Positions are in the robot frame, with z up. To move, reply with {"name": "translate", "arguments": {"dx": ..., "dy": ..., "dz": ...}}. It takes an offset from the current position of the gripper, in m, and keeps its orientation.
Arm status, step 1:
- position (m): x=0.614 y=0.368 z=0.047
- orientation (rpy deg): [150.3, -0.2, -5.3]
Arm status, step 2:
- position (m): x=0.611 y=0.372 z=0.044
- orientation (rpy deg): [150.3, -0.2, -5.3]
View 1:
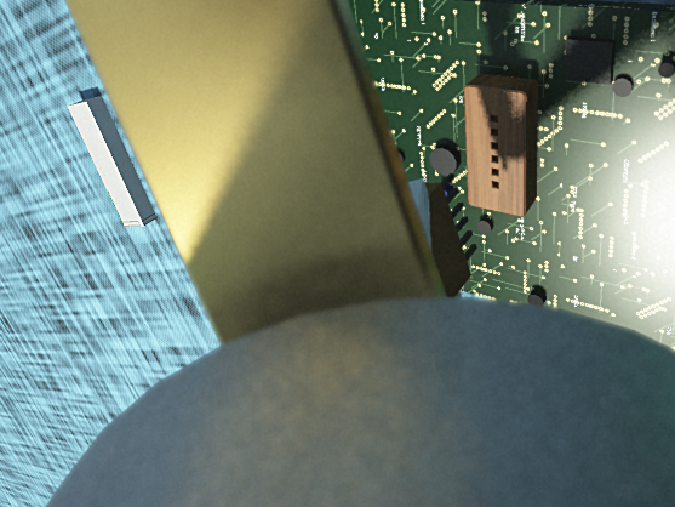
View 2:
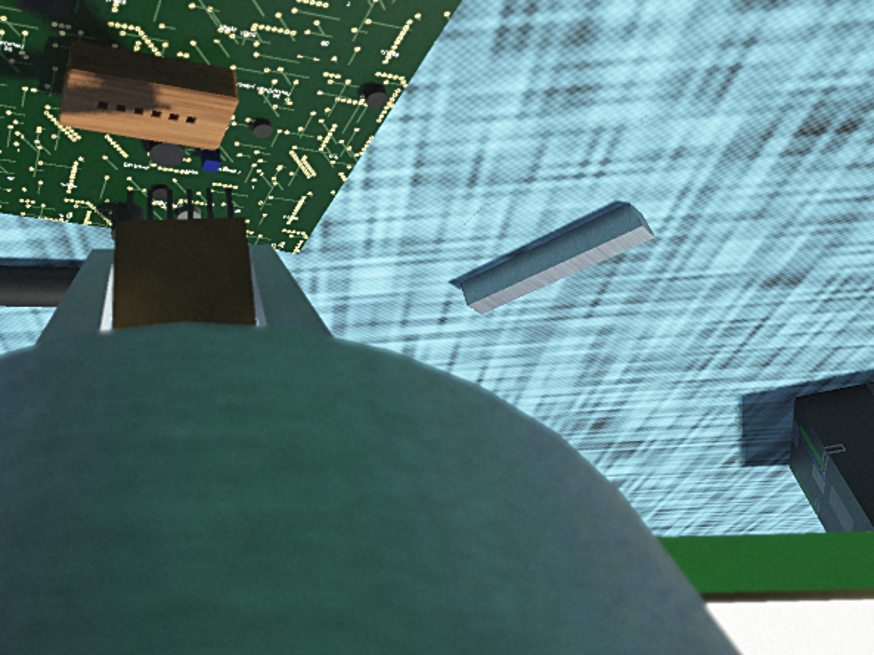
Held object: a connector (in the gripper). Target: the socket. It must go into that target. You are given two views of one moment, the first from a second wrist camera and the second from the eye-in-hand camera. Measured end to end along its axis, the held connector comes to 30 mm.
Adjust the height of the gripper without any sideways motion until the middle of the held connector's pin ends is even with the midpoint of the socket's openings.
{"name": "translate", "arguments": {"dx": 0.000, "dy": 0.000, "dz": -0.018}}

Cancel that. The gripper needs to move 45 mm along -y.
{"name": "translate", "arguments": {"dx": 0.000, "dy": -0.045, "dz": 0.000}}

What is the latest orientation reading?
[150.3, -0.2, -5.3]
